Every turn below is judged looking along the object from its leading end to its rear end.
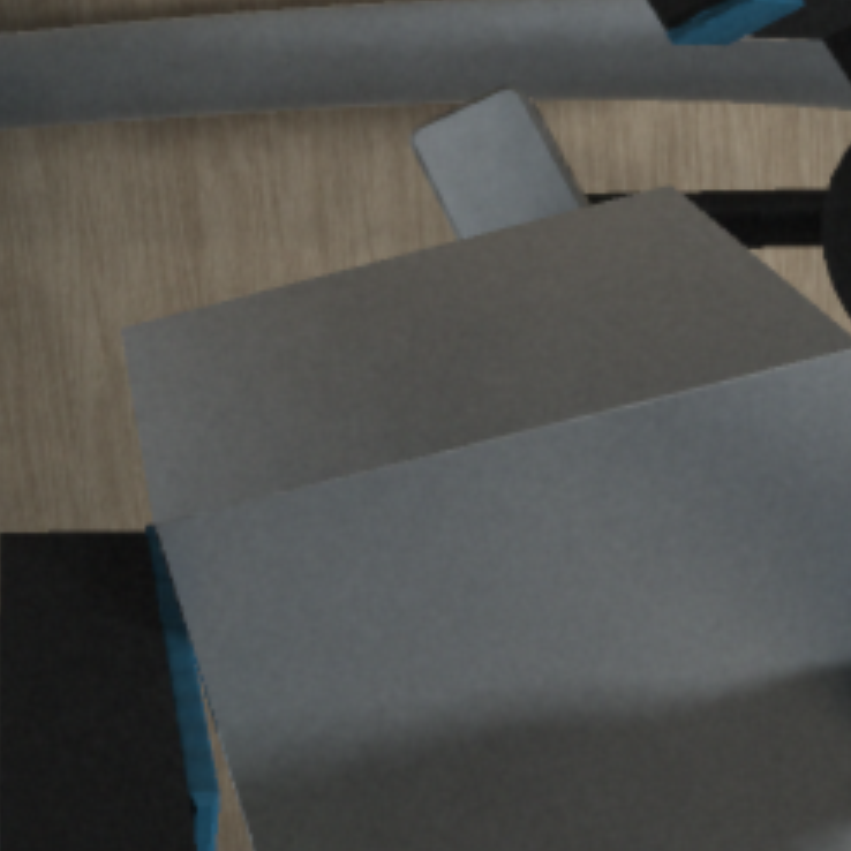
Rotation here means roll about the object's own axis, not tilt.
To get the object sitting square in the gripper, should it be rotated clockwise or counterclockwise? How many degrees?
Counterclockwise, 16.6°
